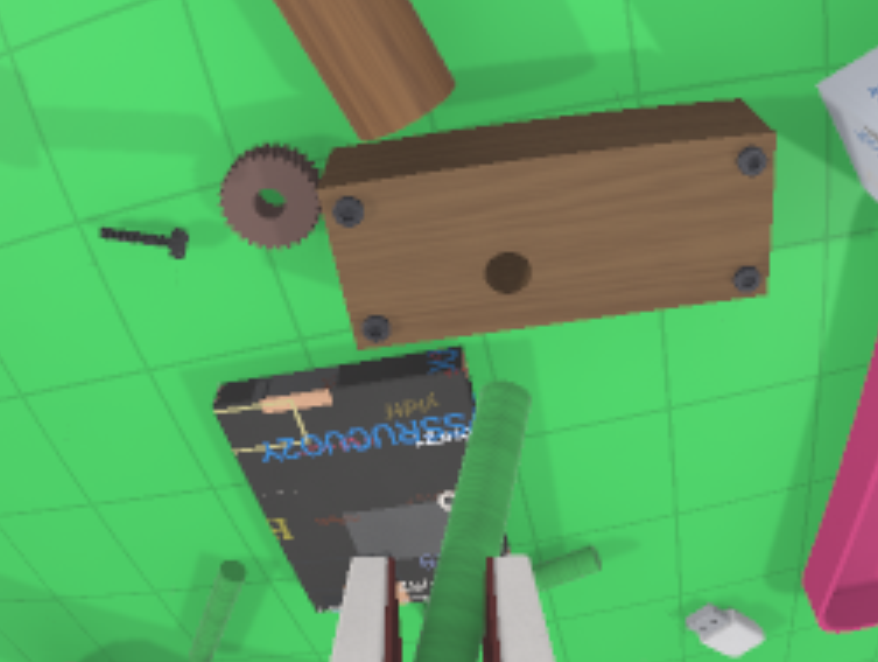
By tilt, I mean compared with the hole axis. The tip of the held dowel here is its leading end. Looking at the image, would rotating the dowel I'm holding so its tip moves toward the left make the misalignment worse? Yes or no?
No
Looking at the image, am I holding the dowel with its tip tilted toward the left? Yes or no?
No
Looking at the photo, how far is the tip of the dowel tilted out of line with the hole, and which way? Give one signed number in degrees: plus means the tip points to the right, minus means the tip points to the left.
16°
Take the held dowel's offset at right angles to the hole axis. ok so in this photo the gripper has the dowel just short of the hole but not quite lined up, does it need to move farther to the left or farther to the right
farther to the right
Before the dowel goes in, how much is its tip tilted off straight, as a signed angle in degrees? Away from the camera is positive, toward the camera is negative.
-14°
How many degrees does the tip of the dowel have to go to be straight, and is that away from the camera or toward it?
14°, away from the camera
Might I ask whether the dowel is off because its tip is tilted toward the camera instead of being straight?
Yes
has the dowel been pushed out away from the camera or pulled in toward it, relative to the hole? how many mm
pushed out away from the camera, 2 mm
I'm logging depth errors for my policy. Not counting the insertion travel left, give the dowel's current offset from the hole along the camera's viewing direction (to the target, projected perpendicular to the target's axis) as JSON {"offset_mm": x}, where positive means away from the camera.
{"offset_mm": 2}
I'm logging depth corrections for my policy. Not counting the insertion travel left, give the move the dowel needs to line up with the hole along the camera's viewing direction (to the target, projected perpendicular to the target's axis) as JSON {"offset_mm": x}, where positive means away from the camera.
{"offset_mm": -2}
